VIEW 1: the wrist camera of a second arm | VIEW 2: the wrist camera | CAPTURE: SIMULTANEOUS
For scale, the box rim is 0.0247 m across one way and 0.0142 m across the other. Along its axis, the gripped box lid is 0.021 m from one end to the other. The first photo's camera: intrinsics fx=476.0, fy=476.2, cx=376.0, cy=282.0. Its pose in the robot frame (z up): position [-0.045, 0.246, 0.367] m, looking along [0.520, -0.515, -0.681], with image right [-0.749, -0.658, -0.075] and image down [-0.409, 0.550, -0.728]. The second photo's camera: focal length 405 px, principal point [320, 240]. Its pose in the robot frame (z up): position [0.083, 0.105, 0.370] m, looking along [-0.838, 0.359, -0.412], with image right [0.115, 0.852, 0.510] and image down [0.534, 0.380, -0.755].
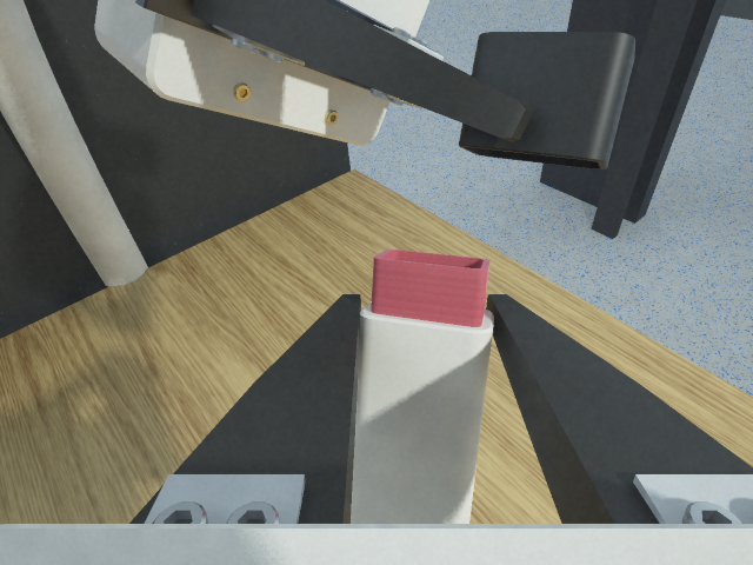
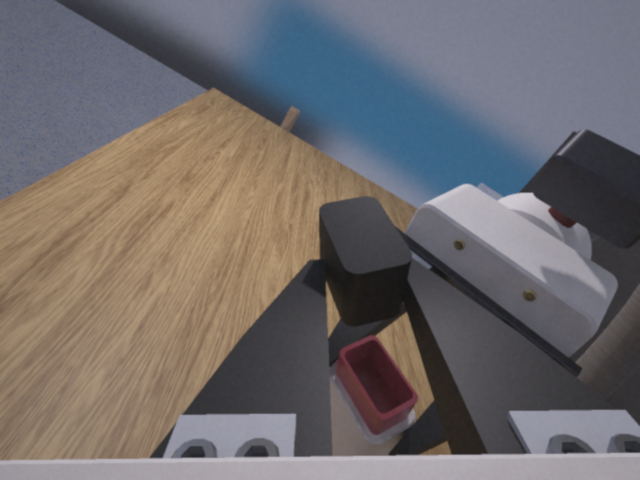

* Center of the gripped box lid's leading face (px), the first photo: [531, 158]
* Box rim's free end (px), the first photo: [433, 258]
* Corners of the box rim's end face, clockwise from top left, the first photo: [371, 258], [387, 248], [490, 259], [487, 270]
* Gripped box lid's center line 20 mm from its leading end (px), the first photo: [554, 53]
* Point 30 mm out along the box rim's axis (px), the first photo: [445, 117]
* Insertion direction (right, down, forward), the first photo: [-0.06, 0.97, 0.23]
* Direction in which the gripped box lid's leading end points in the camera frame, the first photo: [-0.16, 0.97, 0.20]
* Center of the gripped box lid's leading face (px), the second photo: [358, 284]
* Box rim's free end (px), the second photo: [377, 374]
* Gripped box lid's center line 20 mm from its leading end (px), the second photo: [362, 233]
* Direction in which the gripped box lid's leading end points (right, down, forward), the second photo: [0.01, 0.73, 0.68]
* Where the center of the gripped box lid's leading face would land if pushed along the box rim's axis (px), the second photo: [347, 327]
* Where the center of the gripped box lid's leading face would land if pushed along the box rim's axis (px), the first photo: [517, 267]
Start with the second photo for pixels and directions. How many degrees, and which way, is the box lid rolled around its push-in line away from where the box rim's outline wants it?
13° clockwise.
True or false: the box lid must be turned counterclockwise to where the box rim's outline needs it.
True
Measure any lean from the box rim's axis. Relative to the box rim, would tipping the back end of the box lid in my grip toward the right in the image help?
Yes
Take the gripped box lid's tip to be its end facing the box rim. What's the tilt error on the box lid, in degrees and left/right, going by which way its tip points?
6° right
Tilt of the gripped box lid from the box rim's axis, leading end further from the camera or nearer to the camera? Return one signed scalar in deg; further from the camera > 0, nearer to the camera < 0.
-1
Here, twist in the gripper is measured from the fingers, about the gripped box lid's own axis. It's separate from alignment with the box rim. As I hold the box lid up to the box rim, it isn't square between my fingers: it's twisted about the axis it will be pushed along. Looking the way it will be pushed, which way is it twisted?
Counterclockwise
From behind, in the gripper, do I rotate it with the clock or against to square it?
with
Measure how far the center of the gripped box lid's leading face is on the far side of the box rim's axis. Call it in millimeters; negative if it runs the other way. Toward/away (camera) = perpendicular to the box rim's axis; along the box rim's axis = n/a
12.5
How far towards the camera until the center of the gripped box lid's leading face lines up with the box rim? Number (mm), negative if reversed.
12.5
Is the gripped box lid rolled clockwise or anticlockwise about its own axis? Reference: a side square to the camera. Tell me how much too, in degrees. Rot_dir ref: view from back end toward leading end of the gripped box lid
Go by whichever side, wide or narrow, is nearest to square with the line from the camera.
Anticlockwise, 23 degrees
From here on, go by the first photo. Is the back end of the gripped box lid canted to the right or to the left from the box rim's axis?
Right
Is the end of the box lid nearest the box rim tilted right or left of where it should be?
left
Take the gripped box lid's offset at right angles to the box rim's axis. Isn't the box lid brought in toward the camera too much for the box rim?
Yes
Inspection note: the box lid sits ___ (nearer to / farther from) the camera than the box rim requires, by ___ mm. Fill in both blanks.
Nearer to, 1.3 mm
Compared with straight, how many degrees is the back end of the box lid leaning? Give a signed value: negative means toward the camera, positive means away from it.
+3°
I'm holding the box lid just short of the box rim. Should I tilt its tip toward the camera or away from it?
Away from the camera.
